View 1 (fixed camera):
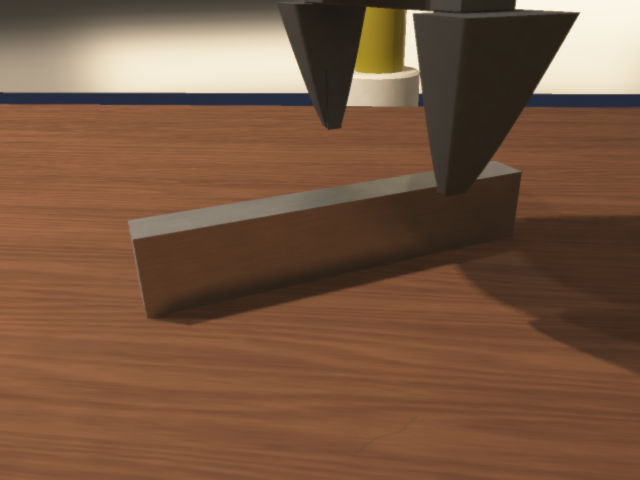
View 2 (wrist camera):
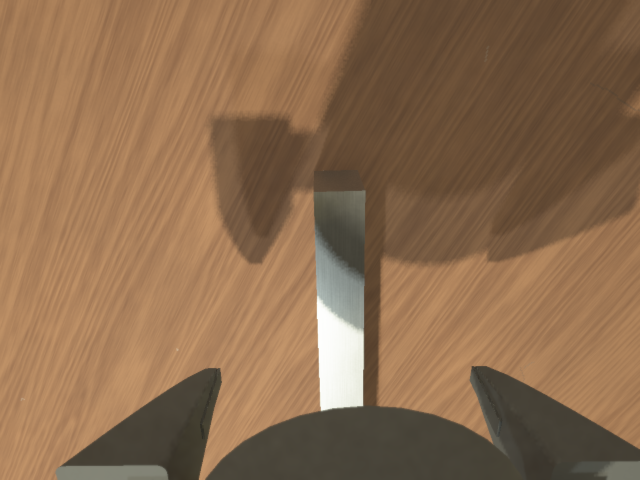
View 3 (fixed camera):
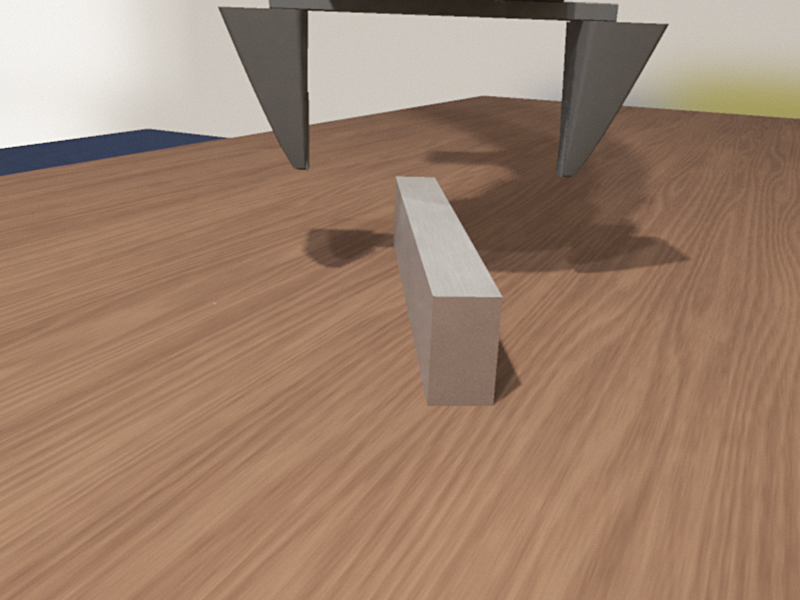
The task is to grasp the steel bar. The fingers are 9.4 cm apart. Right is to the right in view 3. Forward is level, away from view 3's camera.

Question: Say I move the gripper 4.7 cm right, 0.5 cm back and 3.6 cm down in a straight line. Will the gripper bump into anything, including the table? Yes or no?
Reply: Yes
